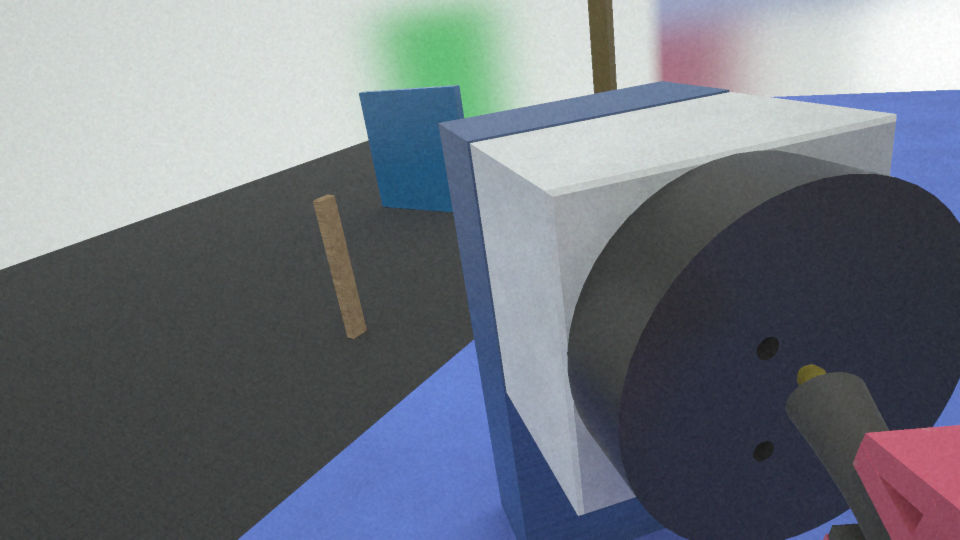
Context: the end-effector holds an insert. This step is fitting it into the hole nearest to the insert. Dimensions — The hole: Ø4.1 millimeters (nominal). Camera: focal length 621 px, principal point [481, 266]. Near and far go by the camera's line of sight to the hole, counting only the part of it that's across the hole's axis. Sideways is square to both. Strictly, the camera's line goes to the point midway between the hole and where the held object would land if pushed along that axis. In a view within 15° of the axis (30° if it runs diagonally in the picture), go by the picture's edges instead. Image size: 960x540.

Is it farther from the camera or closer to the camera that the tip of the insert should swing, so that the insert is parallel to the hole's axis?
Closer
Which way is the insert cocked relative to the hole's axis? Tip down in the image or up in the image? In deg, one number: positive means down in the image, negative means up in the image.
-20
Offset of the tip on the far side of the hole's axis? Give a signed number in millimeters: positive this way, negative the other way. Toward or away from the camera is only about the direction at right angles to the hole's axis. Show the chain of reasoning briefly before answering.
Tip at [807, 371], hole at [767, 348]
Gap along the axis ≈ 11.0 mm
Pushed straight in, it lands at [755, 336]
Its miss has a component of 17.3 px closer to the camera
Scale that way ≈ 4.71 px/mm
Offset = 17.3 / 4.71 = 3.7 mm
=> -3.7
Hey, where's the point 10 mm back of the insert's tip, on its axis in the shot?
[843, 429]
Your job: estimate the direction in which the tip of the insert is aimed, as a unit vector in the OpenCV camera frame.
[-0.02, -0.58, 0.81]
